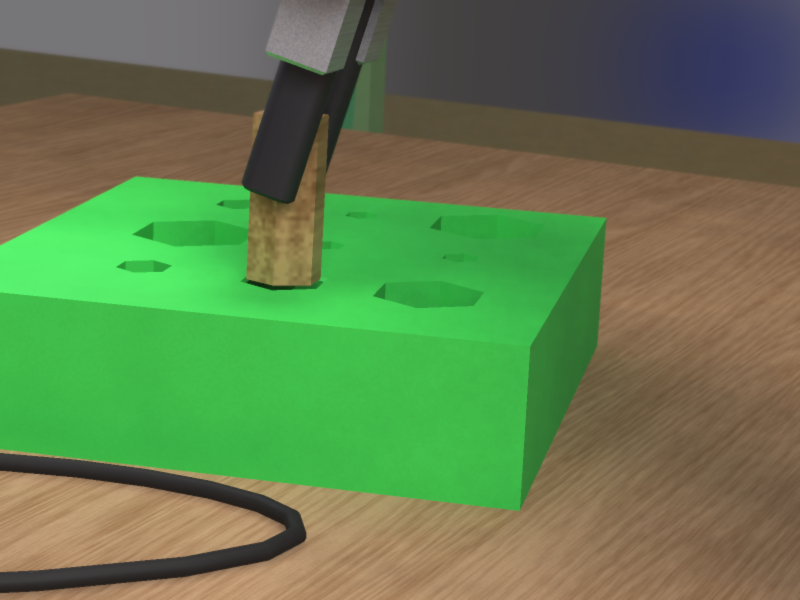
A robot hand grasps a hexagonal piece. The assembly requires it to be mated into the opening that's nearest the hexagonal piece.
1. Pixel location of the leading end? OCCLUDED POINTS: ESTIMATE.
[283, 278]
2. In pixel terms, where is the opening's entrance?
[284, 279]
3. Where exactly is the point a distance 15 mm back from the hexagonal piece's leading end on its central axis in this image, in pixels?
[286, 224]
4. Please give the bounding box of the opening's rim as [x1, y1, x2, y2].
[245, 270, 322, 289]
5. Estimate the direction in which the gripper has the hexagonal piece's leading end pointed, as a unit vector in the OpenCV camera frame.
[-0.06, 0.98, 0.20]
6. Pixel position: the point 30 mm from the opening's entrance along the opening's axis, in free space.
[287, 172]
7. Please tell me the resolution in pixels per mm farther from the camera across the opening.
0.9
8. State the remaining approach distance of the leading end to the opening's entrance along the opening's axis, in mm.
0.8 mm
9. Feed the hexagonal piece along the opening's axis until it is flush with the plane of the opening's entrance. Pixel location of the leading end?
[283, 281]
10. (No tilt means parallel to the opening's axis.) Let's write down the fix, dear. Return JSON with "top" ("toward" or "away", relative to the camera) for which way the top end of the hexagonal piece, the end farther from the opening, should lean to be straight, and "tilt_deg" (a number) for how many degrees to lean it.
{"top": "toward", "tilt_deg": 3}
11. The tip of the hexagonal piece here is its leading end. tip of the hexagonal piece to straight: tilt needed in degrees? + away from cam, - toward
+3°
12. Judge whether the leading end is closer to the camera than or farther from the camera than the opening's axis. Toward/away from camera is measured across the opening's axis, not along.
Closer
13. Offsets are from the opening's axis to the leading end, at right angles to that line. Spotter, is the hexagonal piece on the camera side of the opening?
Yes
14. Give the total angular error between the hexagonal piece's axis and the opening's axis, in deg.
3
